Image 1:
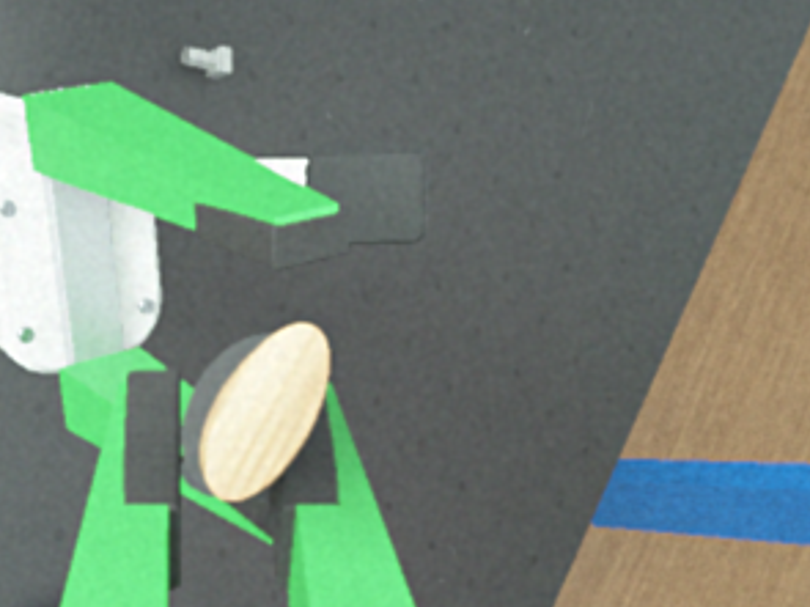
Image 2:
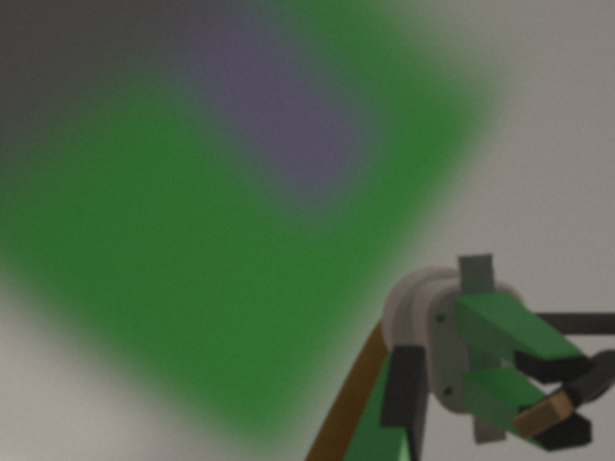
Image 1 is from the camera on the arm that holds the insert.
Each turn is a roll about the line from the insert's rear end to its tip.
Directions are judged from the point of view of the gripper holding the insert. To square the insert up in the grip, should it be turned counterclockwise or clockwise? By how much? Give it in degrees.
counterclockwise, 29°

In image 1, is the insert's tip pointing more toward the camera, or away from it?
away
